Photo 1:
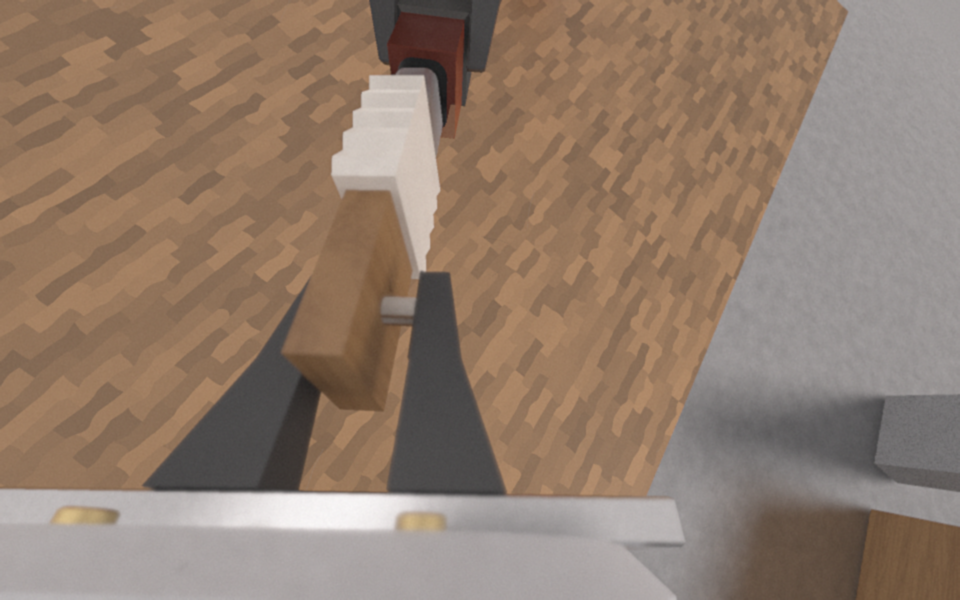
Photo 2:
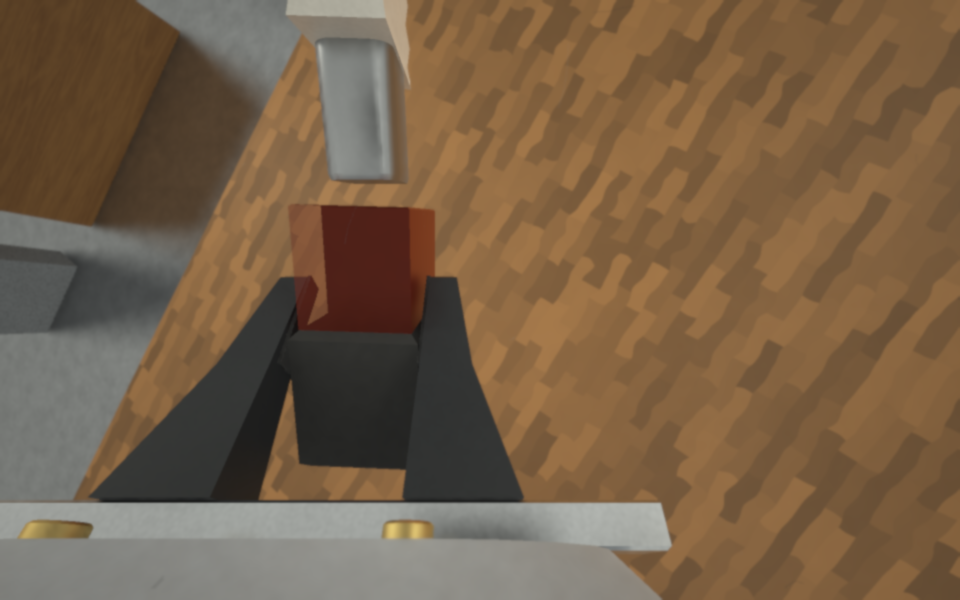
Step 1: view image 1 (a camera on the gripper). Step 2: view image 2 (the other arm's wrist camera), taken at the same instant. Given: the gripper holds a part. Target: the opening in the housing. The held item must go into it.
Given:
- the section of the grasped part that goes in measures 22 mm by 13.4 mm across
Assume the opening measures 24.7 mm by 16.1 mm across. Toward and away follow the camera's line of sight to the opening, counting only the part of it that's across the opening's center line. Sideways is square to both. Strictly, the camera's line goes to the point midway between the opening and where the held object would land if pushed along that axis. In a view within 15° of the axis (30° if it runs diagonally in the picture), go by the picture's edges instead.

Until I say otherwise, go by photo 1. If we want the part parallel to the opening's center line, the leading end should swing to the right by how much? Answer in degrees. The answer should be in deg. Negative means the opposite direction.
1

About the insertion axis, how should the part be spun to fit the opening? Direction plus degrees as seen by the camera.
CW 6°

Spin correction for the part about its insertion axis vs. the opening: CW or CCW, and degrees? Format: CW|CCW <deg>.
CW 6

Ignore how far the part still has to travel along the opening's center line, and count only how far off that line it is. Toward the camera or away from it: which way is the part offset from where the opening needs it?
Toward

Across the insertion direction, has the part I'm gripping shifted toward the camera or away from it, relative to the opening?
It has shifted toward the camera.

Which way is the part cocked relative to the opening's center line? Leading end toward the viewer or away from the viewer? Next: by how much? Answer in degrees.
3° away

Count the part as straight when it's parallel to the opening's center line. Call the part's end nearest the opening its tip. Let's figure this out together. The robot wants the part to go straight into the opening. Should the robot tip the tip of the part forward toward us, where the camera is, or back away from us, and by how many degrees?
Forward toward us, 3 degrees.
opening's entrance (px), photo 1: (423, 96)
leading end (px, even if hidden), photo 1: (420, 101)
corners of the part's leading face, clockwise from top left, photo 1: (395, 68), (435, 68), (442, 131), (407, 130)
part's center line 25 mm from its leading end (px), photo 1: (408, 145)
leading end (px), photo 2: (373, 182)
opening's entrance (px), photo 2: (374, 207)
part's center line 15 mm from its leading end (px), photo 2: (367, 103)
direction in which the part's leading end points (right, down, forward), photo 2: [0.00, 0.97, 0.26]
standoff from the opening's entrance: 5.1 mm
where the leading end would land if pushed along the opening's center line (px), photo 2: (374, 207)
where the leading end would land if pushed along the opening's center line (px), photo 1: (423, 93)
